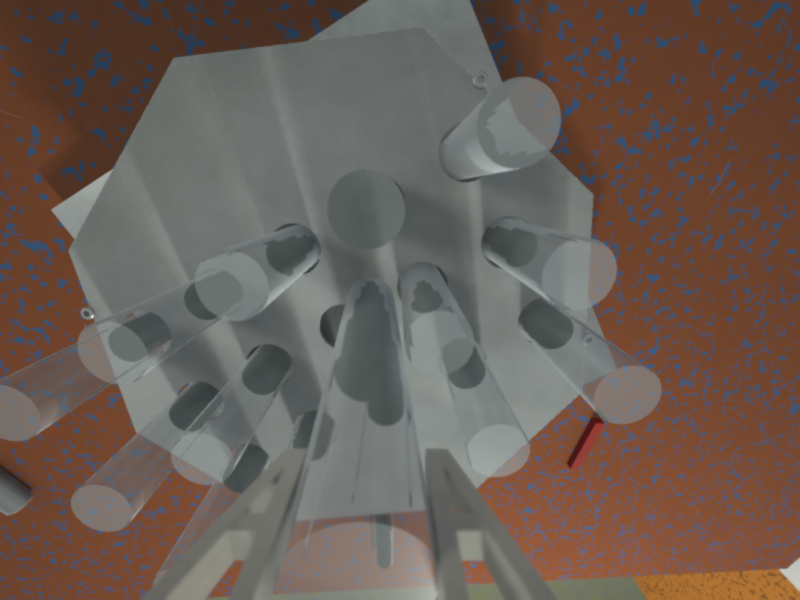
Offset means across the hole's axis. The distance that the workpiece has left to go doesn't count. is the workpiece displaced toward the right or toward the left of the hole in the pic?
toward the right

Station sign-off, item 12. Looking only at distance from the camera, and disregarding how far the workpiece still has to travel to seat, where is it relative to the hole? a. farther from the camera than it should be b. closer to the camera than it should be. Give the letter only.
b

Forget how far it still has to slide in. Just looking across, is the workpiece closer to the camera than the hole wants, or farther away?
closer

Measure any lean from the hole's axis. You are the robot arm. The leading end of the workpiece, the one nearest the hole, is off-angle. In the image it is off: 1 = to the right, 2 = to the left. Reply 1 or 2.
2

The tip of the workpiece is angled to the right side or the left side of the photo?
It is angled to the left side.
